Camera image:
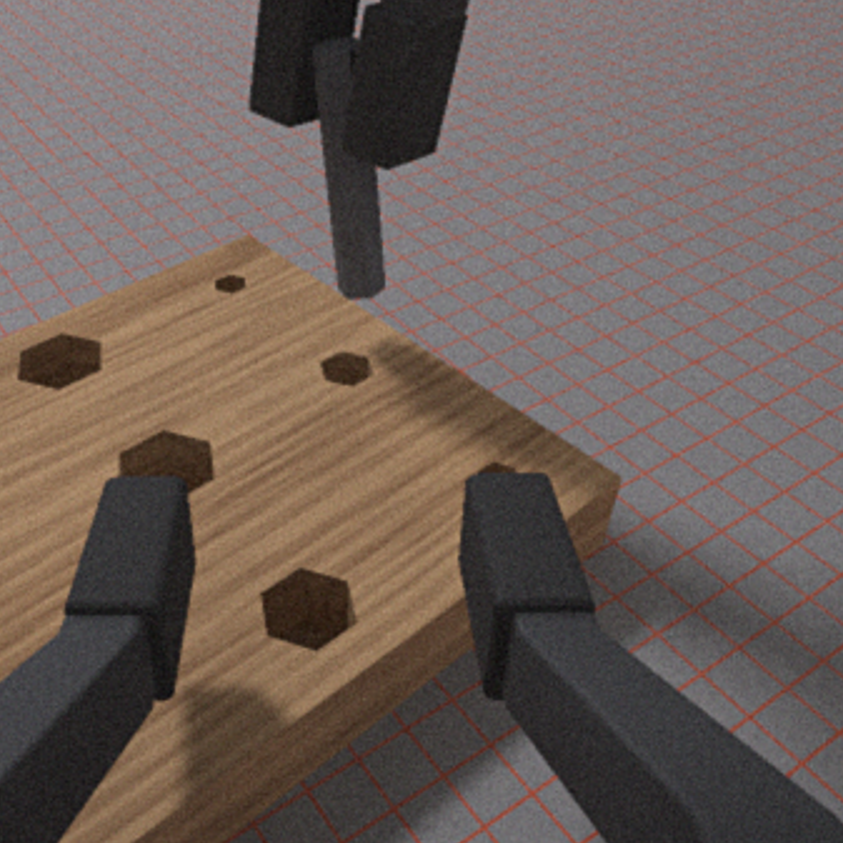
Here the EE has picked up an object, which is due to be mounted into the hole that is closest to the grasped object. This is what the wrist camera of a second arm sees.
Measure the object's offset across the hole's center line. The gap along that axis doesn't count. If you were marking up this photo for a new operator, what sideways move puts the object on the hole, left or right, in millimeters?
Left, 2.6 mm

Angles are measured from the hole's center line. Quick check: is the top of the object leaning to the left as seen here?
Yes.

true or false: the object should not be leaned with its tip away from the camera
false

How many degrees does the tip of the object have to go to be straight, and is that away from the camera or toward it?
6.0°, away from the camera

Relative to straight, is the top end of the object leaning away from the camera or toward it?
It leans 6.0 degrees away from the camera.

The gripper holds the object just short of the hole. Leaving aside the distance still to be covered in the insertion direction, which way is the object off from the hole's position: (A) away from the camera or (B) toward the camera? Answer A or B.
A

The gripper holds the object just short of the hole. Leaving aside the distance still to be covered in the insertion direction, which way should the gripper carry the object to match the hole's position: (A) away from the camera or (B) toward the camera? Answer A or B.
B

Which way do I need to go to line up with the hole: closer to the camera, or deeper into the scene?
Closer to the camera.

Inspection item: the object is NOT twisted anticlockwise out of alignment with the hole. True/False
False
